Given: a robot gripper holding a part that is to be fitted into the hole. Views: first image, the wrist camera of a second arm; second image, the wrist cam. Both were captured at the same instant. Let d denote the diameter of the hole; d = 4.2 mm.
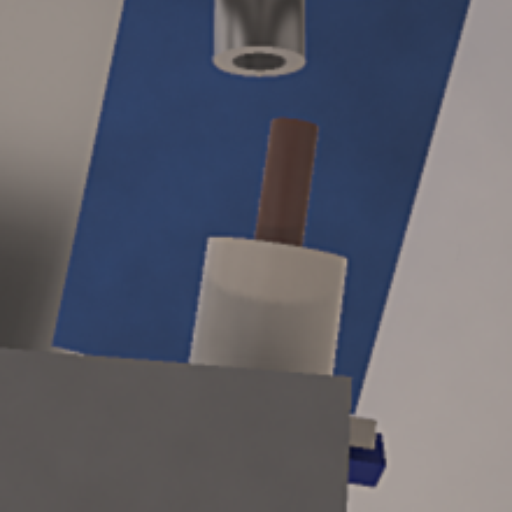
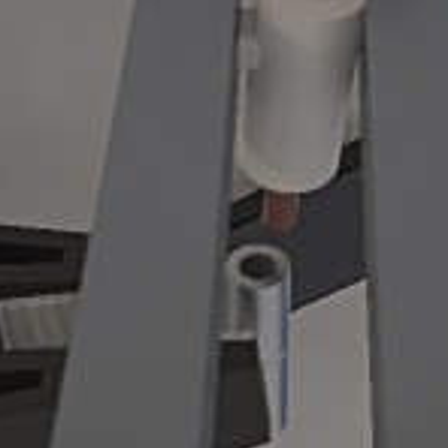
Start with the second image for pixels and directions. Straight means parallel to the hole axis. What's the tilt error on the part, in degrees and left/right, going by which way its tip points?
5.3° left

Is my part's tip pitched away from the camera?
Yes.

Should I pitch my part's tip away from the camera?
No.

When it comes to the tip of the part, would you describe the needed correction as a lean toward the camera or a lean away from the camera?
Toward

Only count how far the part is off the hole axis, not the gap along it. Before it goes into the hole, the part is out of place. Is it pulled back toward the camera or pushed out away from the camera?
Pushed out

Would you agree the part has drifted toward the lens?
No

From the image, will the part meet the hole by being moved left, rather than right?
Yes
